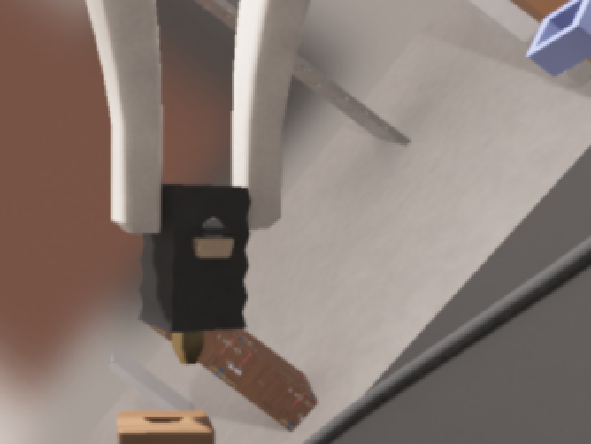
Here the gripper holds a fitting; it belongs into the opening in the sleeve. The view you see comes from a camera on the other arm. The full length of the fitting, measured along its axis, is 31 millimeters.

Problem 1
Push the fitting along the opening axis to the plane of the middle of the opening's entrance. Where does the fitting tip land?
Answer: [190, 418]

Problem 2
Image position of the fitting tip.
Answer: [190, 363]

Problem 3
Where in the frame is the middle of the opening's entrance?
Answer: [163, 420]

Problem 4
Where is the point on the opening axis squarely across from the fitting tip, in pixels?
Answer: [162, 364]

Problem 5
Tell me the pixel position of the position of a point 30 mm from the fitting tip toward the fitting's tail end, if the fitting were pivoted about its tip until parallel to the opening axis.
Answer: [187, 191]

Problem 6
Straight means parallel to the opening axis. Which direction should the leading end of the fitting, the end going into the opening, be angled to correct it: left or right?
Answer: right

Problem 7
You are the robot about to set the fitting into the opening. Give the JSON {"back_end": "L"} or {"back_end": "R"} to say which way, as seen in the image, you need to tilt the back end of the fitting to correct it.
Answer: {"back_end": "L"}

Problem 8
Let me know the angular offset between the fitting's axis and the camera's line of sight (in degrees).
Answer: 76 degrees

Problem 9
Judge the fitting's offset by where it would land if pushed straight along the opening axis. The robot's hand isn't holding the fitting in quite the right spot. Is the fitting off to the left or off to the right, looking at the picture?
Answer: It's off to the right.

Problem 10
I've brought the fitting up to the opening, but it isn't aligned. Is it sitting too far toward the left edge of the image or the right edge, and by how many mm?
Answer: The right edge, 4.7 mm

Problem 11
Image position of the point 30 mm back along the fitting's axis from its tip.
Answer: [195, 191]

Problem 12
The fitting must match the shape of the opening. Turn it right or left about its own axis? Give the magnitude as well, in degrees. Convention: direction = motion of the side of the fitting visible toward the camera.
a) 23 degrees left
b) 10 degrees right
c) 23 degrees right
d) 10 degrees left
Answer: a

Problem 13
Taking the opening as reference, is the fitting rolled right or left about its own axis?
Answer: right
